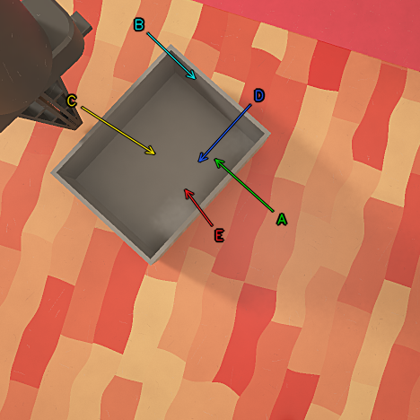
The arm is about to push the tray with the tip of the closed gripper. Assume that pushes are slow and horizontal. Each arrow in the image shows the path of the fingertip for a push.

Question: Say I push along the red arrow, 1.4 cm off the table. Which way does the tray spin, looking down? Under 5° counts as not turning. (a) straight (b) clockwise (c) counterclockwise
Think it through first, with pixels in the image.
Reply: The push goes from (211, 225) to (185, 190).
In the image, it goes mostly up.
The center of mass is at (164, 159).
The push's line passes through the center of mass.
Pushing up, through the center of mass, slides it with almost no turn.
Answer: a
